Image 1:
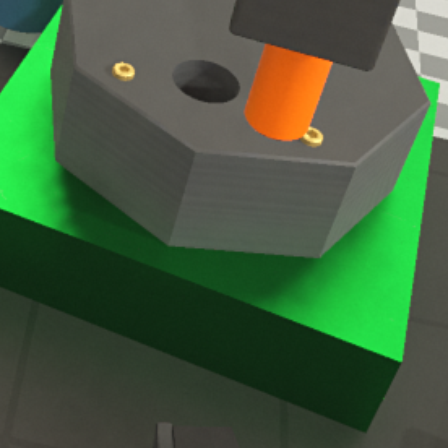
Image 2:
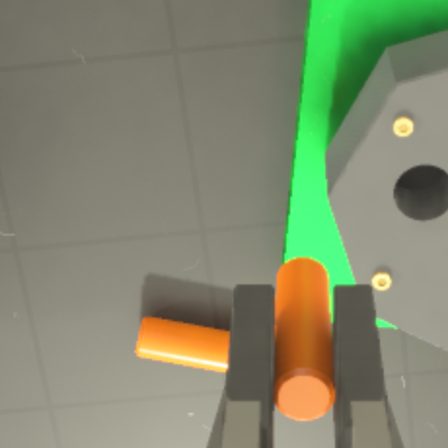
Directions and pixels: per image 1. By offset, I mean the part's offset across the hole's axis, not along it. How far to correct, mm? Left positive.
13 mm
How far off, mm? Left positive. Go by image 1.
-13 mm
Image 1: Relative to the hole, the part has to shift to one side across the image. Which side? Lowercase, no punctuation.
left
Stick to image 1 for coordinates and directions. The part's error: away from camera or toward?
Toward the camera.
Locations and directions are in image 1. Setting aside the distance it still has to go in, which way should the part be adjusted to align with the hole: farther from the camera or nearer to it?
Farther
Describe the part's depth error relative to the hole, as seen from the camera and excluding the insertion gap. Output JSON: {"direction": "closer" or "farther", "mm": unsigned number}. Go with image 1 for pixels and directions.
{"direction": "closer", "mm": 25}
